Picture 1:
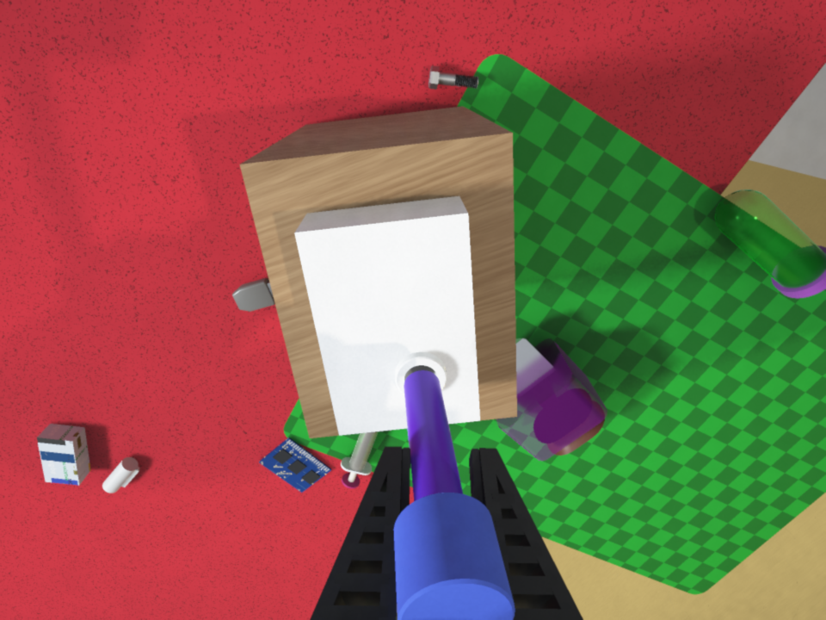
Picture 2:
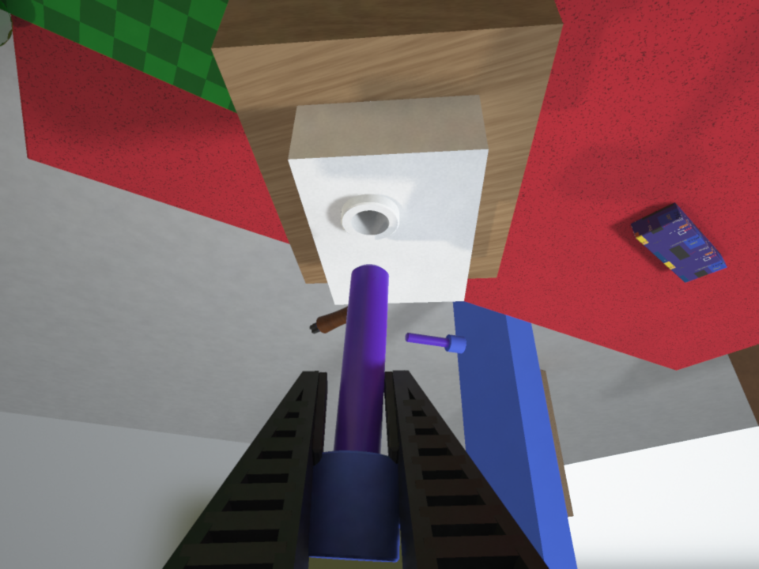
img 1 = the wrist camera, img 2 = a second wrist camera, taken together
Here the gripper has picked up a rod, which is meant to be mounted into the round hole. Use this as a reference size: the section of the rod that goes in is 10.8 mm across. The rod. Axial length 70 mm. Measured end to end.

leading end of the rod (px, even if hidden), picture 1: (421, 383)
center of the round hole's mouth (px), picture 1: (421, 379)
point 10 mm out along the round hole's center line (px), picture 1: (422, 398)
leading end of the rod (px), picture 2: (370, 272)
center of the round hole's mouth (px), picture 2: (370, 223)
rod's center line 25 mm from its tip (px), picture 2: (364, 354)
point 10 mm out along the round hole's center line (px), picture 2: (369, 251)
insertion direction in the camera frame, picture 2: [0.01, -0.85, 0.53]
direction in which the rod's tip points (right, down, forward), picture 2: [0.05, -0.84, 0.53]
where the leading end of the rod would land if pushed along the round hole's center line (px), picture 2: (371, 238)
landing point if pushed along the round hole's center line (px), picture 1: (419, 361)

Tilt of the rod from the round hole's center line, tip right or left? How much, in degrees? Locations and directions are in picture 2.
2 degrees right

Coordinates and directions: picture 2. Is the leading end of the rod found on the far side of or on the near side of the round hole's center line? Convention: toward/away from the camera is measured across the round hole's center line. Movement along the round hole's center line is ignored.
far side

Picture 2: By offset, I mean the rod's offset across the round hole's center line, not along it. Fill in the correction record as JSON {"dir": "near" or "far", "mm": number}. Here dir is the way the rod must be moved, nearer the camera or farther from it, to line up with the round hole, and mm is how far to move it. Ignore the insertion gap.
{"dir": "near", "mm": 6.9}
